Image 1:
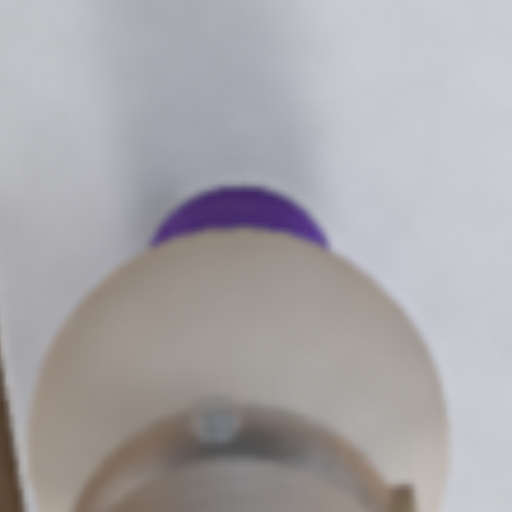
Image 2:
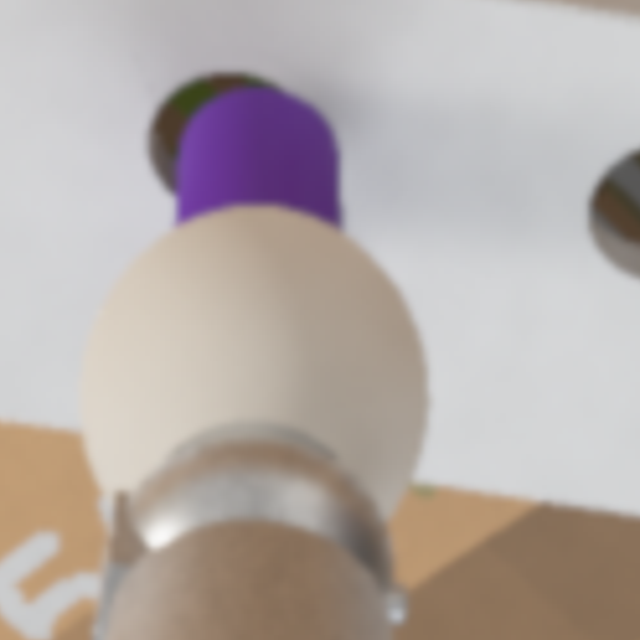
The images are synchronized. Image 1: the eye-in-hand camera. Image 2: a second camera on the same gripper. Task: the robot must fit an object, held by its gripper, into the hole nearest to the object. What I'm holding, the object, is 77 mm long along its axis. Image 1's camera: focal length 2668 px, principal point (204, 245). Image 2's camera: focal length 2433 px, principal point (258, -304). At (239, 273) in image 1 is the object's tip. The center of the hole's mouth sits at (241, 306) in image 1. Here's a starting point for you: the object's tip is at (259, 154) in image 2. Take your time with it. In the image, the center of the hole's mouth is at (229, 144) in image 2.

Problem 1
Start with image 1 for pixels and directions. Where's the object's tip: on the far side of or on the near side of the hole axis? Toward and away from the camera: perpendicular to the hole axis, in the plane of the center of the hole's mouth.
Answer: Near side

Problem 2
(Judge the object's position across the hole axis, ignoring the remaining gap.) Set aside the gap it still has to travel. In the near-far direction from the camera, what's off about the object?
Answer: It's too near the camera.

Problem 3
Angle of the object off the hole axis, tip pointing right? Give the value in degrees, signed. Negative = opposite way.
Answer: 0
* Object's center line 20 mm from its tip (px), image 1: (238, 389)
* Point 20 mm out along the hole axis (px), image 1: (240, 425)
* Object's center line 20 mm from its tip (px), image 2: (256, 318)
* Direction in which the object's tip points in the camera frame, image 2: [0.01, -0.35, 0.94]
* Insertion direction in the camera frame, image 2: [0.01, -0.35, 0.94]
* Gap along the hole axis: 0.4 mm
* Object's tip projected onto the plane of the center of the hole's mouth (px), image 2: (259, 151)
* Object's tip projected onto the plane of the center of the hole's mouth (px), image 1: (239, 271)
